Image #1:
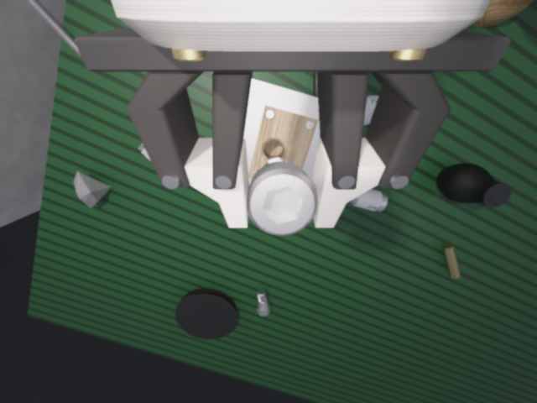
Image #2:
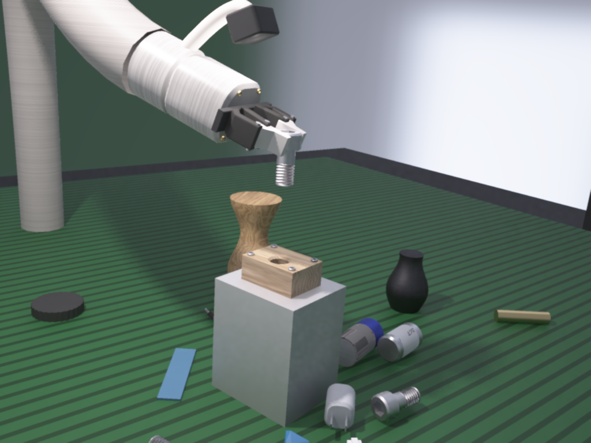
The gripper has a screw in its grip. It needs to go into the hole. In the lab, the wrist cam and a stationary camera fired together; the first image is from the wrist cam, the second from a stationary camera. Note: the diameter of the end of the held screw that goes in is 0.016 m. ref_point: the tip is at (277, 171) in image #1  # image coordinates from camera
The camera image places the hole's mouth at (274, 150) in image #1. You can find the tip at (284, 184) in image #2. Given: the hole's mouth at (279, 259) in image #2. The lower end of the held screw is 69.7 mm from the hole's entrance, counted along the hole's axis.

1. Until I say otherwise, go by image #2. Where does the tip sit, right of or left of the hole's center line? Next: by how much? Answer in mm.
0.0 mm
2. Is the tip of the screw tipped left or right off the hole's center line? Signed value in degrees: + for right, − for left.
0
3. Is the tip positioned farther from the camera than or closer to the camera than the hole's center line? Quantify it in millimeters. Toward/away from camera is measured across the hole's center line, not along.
0.0 mm
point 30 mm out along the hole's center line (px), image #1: (275, 157)
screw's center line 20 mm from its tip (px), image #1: (278, 183)
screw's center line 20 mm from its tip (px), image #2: (285, 161)
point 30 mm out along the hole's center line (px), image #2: (281, 228)
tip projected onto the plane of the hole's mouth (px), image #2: (279, 259)
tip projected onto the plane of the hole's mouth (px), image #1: (274, 150)
